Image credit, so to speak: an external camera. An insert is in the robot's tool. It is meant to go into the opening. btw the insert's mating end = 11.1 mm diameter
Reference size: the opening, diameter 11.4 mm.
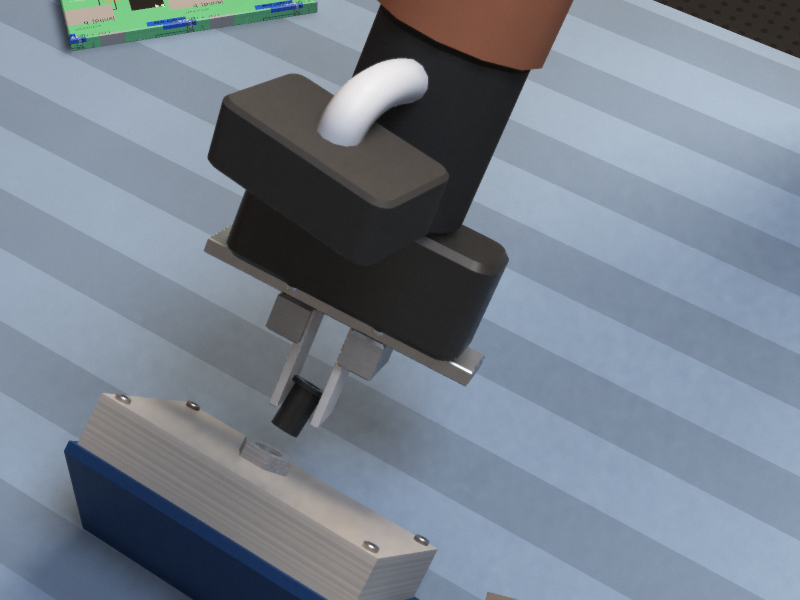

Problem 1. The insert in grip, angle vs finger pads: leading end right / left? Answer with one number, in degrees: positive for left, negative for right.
5
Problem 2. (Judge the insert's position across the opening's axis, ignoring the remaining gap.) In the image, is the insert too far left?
No
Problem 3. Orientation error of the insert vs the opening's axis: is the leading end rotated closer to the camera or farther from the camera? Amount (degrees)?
Closer, 2 degrees
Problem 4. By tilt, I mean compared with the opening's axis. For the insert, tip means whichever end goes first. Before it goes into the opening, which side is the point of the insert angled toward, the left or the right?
It's angled toward the left.
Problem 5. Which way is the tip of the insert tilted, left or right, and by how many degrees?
Left, 6 degrees
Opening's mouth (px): x=269, y=449
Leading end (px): x=284, y=429
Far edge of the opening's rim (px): x=270, y=447
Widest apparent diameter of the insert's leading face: 31 px
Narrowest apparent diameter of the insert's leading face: 4 px
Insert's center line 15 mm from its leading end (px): x=306, y=394
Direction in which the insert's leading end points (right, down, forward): [-0.53, 0.85, 0.00]
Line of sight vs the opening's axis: 80 degrees
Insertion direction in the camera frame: [-0.45, 0.89, 0.04]
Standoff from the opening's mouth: 8.4 mm
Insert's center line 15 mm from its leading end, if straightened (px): x=302, y=392
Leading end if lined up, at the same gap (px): x=279, y=428
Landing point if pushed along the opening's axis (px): x=273, y=450
